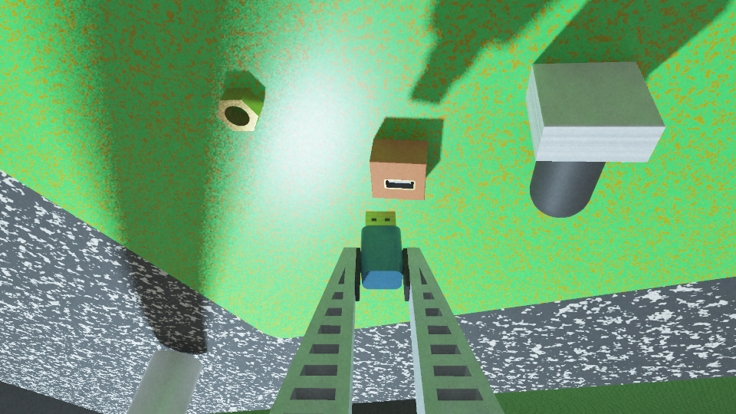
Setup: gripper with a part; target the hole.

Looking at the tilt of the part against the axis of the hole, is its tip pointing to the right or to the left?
left

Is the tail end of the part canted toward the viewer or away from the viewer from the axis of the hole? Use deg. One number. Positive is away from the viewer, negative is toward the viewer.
-14

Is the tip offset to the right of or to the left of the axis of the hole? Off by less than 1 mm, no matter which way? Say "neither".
left

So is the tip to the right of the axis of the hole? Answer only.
no

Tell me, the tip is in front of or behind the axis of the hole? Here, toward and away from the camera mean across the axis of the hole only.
in front

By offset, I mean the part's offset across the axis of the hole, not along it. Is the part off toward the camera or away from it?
toward
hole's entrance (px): (399, 184)
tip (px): (380, 215)
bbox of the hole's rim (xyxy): [385, 180, 413, 188]
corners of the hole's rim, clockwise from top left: (385, 180), (413, 181), (413, 188), (385, 187)
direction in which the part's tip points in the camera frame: [0.01, -0.61, 0.80]

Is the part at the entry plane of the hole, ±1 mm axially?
no
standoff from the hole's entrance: 0.020 m
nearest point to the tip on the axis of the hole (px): (395, 221)
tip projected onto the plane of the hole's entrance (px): (385, 178)
